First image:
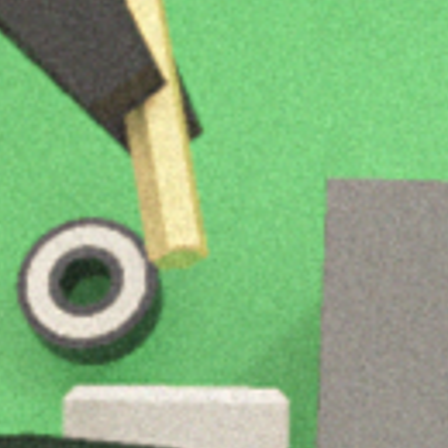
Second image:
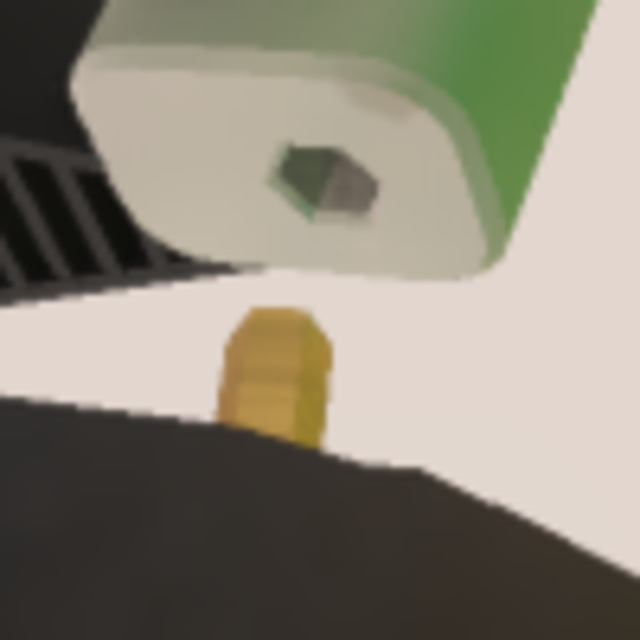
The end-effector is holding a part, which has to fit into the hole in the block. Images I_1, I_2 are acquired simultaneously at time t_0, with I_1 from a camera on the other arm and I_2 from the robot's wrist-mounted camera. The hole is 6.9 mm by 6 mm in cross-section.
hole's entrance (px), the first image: [188, 387]
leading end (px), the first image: [179, 259]
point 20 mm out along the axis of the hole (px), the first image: [193, 180]
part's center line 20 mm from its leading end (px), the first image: [149, 84]
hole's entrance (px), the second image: [326, 186]
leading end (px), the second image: [280, 340]
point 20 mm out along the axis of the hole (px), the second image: [211, 458]
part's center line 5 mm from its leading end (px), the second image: [273, 398]
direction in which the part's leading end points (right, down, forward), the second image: [0.05, -0.72, 0.69]
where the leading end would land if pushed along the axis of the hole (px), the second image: [350, 174]
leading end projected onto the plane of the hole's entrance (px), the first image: [176, 387]

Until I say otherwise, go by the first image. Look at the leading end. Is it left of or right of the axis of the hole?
left

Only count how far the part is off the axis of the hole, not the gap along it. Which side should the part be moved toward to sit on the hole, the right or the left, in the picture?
right

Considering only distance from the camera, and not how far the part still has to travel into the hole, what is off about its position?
It is too far from the camera

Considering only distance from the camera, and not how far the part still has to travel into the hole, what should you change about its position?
Move it closer to the camera

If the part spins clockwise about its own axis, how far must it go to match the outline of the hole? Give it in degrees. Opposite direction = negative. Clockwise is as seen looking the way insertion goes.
-13

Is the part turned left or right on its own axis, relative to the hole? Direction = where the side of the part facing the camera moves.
left

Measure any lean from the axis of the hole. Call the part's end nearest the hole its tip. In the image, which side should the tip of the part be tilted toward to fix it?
Left

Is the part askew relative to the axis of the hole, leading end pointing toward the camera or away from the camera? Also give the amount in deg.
toward, 19°

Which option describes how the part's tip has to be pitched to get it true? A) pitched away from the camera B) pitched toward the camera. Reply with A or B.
A
